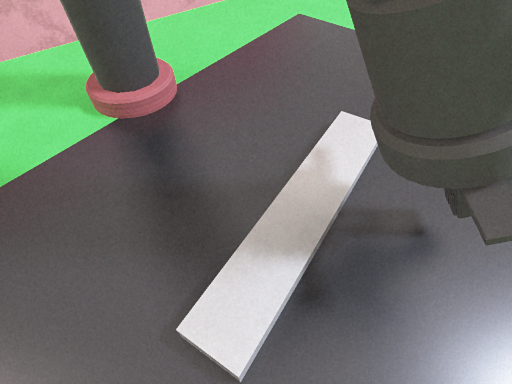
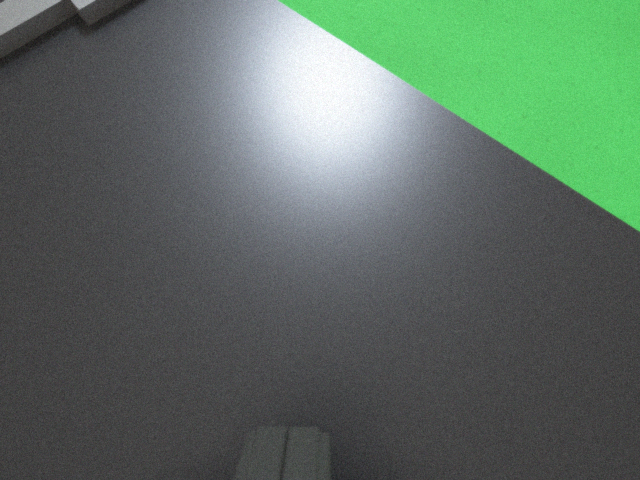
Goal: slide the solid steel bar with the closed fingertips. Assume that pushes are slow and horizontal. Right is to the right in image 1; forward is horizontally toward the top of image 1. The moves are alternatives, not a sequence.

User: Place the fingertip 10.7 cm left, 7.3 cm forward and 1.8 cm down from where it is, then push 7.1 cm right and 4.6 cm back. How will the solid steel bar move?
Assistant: It slides, and turns clockwise by about 35° (seen from above).

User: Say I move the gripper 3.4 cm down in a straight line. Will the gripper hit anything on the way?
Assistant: Yes.

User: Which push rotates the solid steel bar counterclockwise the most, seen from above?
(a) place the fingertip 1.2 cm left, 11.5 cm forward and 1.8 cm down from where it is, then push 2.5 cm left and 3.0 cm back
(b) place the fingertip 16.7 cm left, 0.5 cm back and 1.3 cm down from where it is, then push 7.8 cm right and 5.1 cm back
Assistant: (b)
